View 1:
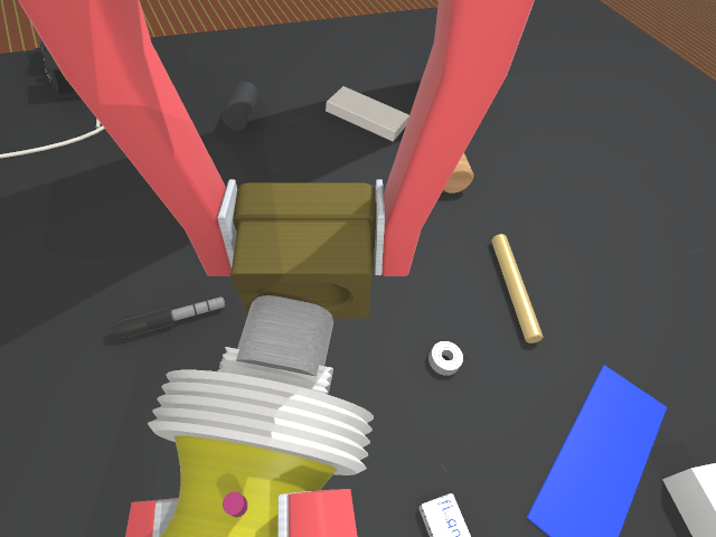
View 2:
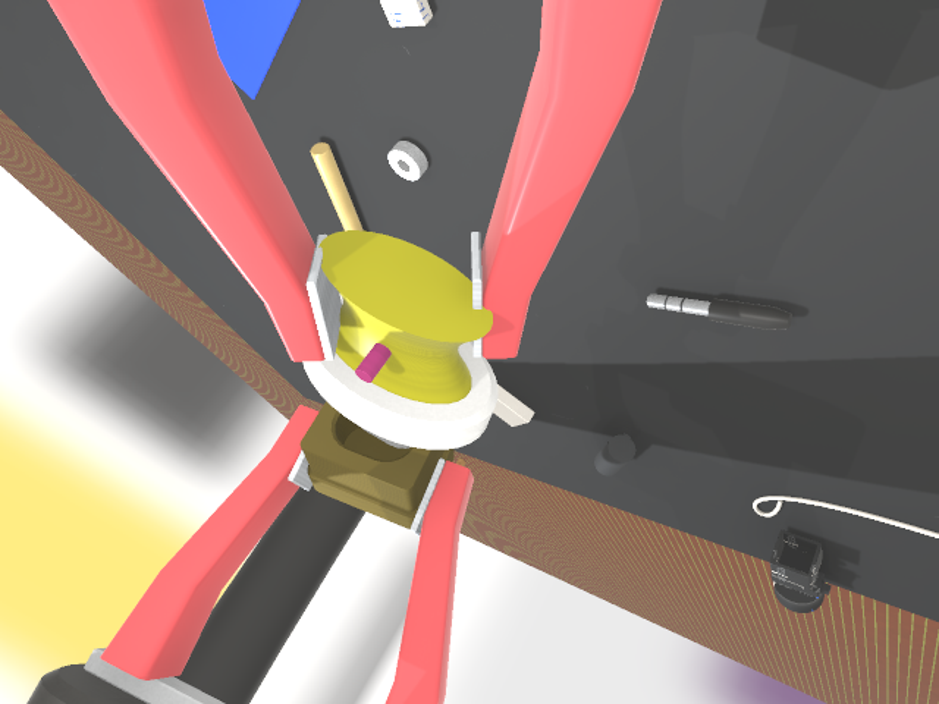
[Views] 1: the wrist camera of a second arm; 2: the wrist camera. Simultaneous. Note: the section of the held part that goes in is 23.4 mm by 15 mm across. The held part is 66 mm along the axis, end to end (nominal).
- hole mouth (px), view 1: [305, 297]
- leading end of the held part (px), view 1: [293, 310]
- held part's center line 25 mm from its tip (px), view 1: [270, 398]
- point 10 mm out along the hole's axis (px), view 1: [303, 331]
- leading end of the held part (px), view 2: [390, 418]
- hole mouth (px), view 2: [374, 428]
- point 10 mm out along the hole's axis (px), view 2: [370, 411]
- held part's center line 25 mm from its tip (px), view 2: [394, 378]
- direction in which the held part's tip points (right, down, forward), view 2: [-0.14, 0.50, 0.85]
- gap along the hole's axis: 2.2 mm
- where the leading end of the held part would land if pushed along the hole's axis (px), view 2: [391, 422]
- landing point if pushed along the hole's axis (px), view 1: [293, 303]
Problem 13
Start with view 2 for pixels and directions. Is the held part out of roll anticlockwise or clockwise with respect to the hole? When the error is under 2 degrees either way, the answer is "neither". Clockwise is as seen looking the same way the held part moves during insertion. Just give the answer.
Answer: clockwise
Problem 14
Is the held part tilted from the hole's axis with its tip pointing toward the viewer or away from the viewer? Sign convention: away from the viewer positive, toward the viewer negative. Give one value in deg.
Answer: 7
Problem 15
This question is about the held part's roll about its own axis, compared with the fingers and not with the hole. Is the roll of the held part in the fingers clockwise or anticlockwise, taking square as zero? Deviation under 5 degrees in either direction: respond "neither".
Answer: clockwise
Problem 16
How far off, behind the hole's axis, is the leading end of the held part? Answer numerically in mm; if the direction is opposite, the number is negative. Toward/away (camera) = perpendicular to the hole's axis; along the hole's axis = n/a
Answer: 0.9
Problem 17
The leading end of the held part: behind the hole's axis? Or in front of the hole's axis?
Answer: behind
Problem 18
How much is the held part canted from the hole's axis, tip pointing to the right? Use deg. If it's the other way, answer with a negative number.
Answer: -7
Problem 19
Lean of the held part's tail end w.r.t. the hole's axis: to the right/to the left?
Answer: right
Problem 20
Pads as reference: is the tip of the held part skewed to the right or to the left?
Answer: left
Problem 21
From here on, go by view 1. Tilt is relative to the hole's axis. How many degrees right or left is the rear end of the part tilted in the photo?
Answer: 10° left.
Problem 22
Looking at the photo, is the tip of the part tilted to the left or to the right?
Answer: To the right.
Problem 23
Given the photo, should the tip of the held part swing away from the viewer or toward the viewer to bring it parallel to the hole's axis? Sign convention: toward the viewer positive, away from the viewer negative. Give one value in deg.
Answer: 0
